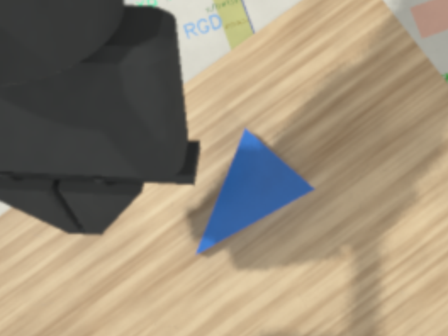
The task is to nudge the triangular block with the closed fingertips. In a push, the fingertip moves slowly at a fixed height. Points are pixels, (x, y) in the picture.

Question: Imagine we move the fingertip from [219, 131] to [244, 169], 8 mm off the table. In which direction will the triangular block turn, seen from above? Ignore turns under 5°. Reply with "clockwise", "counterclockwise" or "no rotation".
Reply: clockwise
